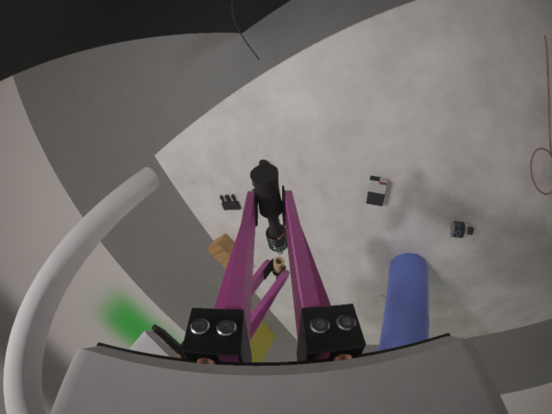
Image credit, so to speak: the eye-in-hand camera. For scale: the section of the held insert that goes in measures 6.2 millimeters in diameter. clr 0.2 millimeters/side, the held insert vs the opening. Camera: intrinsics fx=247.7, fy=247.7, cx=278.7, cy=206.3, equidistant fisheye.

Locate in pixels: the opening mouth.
x=279, y=261
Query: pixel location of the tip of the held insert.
x=280, y=252
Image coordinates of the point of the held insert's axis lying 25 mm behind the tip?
x=277, y=237
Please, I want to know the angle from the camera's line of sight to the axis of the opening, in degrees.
28
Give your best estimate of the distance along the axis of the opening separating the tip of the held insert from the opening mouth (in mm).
19.8
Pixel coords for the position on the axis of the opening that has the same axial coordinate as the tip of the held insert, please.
x=279, y=250
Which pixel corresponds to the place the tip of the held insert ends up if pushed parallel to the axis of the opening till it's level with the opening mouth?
x=279, y=262
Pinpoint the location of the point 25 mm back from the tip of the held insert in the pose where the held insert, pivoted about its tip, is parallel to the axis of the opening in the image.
x=280, y=236
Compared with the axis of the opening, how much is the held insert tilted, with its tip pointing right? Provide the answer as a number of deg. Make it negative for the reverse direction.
7
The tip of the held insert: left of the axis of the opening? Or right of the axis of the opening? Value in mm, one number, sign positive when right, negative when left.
1.0
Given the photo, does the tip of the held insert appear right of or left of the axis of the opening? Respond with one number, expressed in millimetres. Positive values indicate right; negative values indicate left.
1.0
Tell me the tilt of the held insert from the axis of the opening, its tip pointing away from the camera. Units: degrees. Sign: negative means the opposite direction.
0
